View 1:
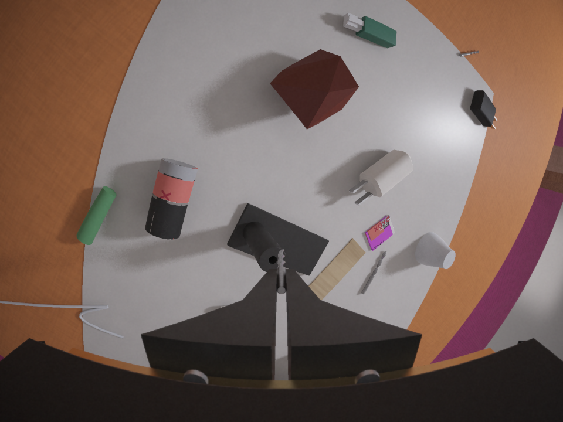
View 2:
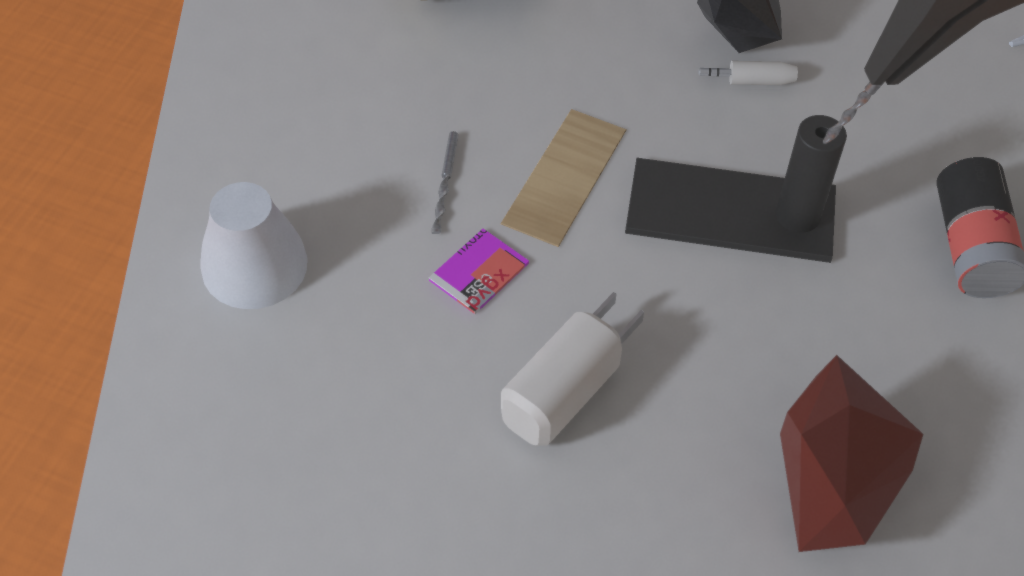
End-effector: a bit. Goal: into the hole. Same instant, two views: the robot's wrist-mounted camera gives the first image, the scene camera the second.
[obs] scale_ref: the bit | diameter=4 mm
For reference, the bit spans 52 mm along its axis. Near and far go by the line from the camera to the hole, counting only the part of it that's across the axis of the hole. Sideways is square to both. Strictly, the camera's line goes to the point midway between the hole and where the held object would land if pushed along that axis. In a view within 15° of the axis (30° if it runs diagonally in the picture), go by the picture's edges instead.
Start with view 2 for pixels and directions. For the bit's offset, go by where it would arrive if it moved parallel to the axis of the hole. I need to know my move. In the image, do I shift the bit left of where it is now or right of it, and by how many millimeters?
Left of it, 1.9 mm

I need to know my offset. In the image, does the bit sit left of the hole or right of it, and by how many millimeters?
Right of it, 1.9 mm

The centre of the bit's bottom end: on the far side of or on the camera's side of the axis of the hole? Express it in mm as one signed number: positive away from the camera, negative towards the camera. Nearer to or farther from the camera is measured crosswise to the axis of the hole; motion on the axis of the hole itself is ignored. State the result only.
-8.3

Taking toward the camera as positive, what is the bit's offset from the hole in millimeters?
8.3 mm

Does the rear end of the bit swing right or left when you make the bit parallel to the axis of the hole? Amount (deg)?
left, 19 deg

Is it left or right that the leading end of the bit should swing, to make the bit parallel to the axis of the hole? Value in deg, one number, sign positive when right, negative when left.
19
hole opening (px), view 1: [272, 260]
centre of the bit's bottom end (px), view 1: [281, 251]
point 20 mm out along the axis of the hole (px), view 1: [283, 275]
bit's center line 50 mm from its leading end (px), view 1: [281, 288]
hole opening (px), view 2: [822, 132]
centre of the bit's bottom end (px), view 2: [825, 140]
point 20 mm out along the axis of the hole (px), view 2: [833, 95]
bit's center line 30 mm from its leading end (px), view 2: [871, 88]
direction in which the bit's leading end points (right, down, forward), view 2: [-0.35, 0.52, 0.78]
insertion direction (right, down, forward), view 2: [-0.01, 0.56, 0.83]
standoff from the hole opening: 5.4 mm
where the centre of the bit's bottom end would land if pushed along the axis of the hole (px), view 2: [822, 150]
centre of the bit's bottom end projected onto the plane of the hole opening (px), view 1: [278, 248]
